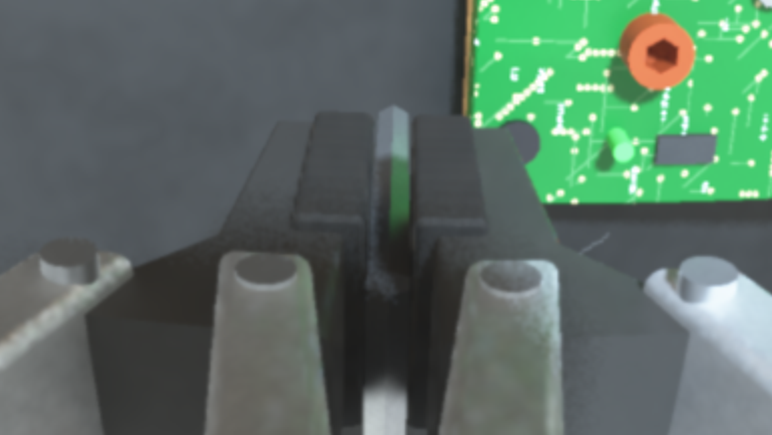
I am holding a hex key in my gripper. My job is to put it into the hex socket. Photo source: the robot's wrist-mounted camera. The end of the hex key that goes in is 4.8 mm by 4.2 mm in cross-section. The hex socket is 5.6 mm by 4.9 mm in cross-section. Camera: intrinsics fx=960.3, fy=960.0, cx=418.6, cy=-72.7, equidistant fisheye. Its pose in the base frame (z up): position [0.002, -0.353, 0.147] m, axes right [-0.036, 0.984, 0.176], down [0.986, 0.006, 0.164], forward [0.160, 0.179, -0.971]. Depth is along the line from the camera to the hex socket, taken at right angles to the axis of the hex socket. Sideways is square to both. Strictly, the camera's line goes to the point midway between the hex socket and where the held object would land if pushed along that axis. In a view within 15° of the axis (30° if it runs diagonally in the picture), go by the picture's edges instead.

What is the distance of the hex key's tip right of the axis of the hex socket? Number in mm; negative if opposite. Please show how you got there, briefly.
Leading end at x=393, y=119, hex socket at x=662, y=56
Gap along the axis ≈ 2.8 mm
Pushed straight in, it lands at x=393, y=113
Its miss has a component of 272.6 px left
Scale that way ≈ 6.81 px/mm
Offset = 272.6 / 6.81 = 40.0 mm
Answer: -40.0

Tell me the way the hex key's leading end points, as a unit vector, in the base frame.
[0.00, 0.16, -0.99]

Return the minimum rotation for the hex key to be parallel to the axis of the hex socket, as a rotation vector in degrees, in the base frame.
[0, 0, 0]

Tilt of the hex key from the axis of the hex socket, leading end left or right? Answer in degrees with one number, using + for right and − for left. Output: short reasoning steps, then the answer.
Leading end at x=393, y=119
50 mm back along its center line: x=387, y=300
If it were straight, that would be at x=387, y=300
The difference has a component of 0.0 px right
At about 10.16 px/mm, that's 0.0 / 10.16 = 0.0 mm
Its tail end leans asin(0.0 / 50) = 0° that way
Answer: 0

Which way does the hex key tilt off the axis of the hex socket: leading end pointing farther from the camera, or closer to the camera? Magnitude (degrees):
0°

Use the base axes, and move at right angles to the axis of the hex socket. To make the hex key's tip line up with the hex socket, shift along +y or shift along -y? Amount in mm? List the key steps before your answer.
Move right ≈ 40.0 mm, along [-0.41, 0.90, 0.15]
Move farther from the camera ≈ 7.3 mm, along [0.91, 0.40, 0.07]
y: 40.0 × 0.9 + 7.3 × 0.4 = 38.9 mm
Answer: +y, 38.9 mm

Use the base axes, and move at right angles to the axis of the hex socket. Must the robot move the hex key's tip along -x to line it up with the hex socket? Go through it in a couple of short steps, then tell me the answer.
Move right ≈ 40.0 mm, along [-0.41, 0.90, 0.15]
Move farther from the camera ≈ 7.3 mm, along [0.91, 0.40, 0.07]
x: 40.0 × -0.41 + 7.3 × 0.91 = -9.8 mm
Answer: yes

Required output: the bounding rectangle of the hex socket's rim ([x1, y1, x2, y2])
[645, 39, 678, 73]

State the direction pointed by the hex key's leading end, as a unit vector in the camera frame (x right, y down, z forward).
[-0.01, -0.16, 0.99]

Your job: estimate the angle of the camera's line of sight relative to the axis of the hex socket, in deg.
23°

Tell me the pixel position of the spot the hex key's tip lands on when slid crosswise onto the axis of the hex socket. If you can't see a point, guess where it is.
x=667, y=62
